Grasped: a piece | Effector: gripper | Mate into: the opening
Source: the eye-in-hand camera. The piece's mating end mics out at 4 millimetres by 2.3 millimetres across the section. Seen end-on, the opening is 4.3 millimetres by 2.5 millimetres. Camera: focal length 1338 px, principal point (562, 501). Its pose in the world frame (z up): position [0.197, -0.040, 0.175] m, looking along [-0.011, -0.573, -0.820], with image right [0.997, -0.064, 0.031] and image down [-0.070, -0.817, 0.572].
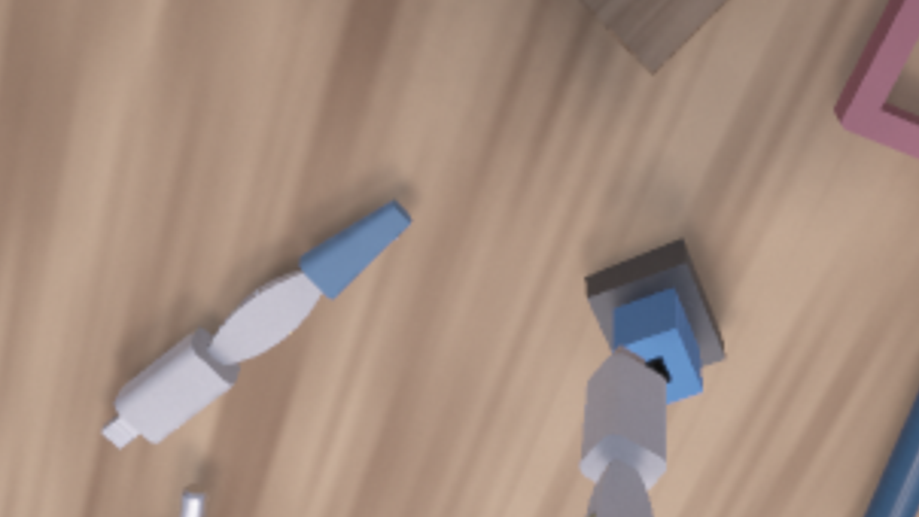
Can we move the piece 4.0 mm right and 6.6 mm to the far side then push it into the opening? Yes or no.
No. Tilt the piece's tail end 4° to the near side, pivoting on its tip. Twist it 34° clockwise, as seen from its tail end. Then make that move, and guide it straight in.

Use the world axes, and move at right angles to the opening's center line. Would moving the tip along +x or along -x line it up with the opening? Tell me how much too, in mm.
3.9 mm +x

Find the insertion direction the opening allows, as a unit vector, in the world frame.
[0.07, 0.03, -1.00]

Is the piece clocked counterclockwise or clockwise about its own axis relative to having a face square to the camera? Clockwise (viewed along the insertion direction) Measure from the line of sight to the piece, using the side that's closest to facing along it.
Clockwise

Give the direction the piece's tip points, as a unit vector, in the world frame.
[0.10, 0.10, -0.99]

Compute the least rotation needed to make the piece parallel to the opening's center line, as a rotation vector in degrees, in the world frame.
[-4, 2, 0]
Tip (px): (627, 357)
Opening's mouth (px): (658, 371)
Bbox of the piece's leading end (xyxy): [609, 343, 645, 370]
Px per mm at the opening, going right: 7.5
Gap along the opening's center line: 7.3 mm
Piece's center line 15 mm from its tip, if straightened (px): (627, 422)
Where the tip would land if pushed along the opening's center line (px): (627, 329)
